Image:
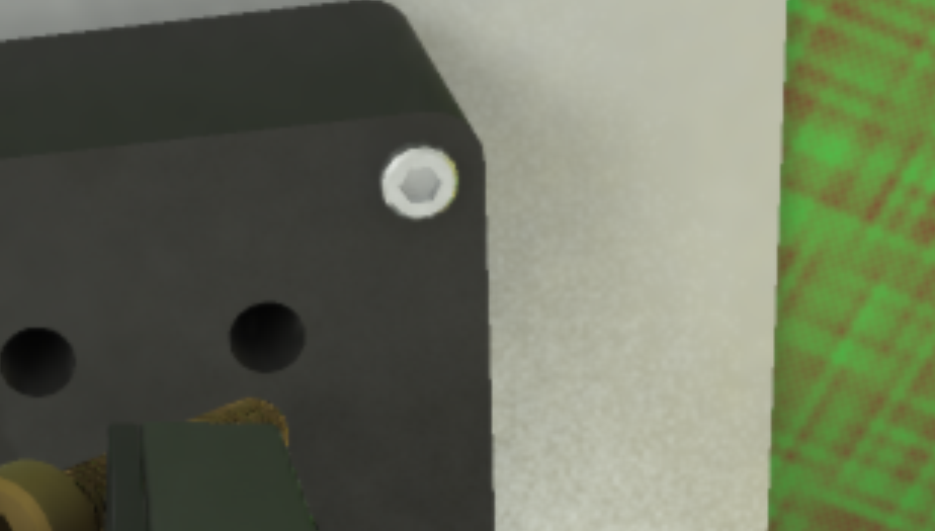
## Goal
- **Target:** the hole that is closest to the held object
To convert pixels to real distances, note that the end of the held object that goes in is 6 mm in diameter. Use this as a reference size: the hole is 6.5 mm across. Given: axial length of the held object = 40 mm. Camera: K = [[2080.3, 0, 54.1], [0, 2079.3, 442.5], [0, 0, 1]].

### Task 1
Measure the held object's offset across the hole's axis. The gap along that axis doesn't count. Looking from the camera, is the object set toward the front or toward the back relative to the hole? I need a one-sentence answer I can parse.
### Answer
It is set toward the back.

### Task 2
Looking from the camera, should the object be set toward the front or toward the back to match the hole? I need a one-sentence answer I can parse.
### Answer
It should be set toward the front.

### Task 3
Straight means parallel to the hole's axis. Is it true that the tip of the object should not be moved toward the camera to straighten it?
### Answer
No

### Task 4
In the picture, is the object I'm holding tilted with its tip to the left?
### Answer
No

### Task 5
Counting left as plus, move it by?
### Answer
-2.5 mm

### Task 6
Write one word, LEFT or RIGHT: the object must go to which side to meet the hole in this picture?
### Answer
RIGHT
